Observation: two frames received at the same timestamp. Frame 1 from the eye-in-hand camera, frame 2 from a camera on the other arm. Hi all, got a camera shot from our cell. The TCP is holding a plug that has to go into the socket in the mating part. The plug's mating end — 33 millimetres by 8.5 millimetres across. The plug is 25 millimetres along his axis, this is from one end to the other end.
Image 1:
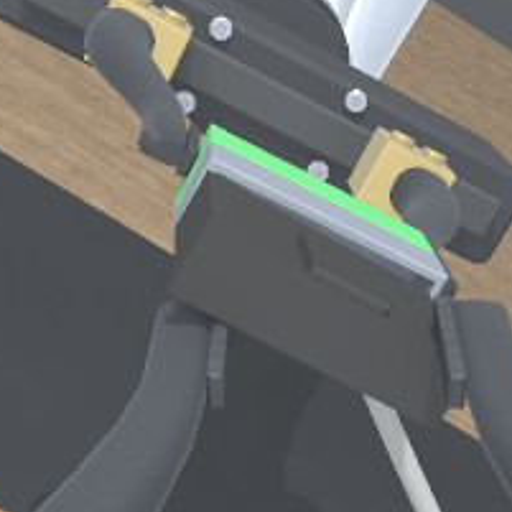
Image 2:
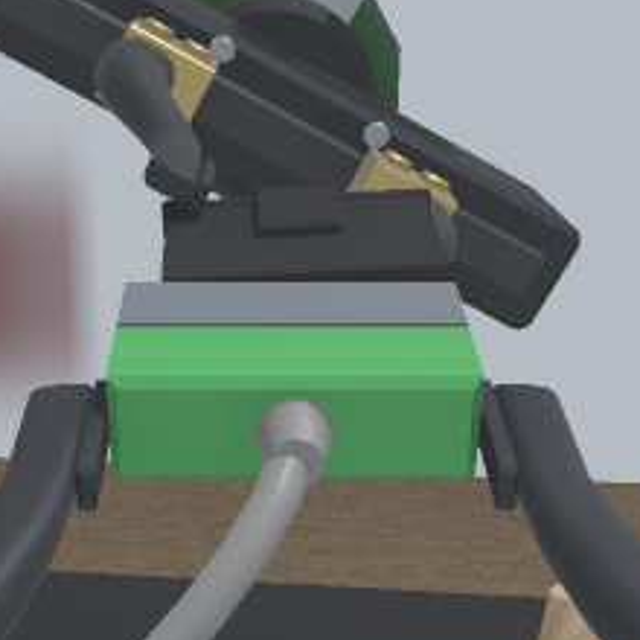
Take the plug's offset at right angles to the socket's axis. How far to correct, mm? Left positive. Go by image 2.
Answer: 2.1 mm

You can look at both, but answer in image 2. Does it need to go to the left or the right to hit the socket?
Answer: left

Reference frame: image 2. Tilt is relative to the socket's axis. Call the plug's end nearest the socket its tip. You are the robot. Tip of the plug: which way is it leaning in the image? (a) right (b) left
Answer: a

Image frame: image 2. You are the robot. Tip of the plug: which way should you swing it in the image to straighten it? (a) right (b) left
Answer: b

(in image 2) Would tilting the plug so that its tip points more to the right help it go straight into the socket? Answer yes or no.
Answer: no
